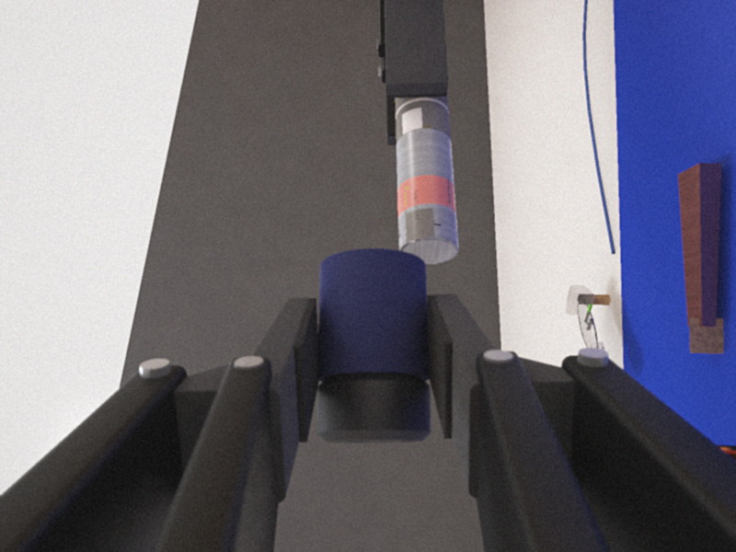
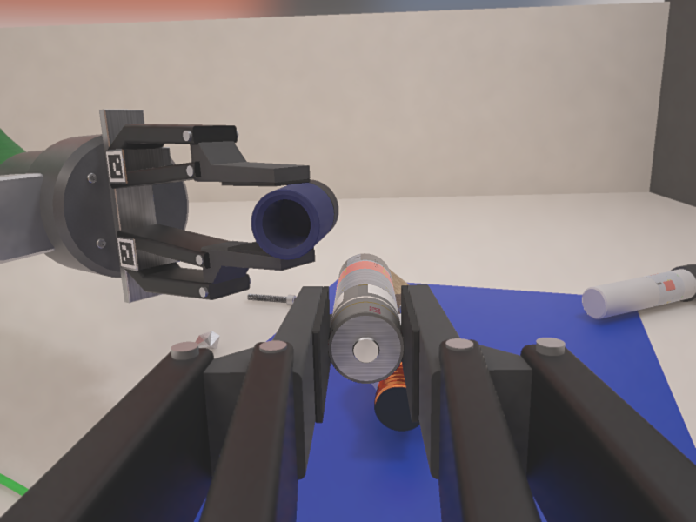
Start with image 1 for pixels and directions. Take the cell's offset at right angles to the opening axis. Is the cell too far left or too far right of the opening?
right
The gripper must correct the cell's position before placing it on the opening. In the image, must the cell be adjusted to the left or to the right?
To the left
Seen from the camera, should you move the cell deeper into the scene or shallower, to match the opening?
Shallower
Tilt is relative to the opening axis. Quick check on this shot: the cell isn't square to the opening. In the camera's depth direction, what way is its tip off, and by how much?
Toward the camera, 8°
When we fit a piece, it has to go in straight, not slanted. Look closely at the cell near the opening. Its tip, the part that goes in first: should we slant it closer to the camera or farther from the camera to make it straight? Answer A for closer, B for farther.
B
